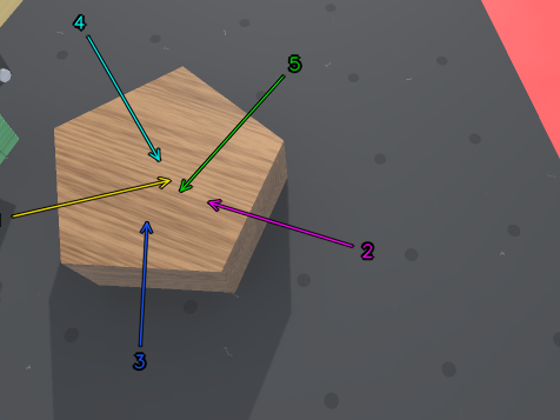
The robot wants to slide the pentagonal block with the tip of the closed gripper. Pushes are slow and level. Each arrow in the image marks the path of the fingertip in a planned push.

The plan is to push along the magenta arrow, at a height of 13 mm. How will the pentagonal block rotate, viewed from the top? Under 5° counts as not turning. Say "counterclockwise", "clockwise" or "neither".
neither
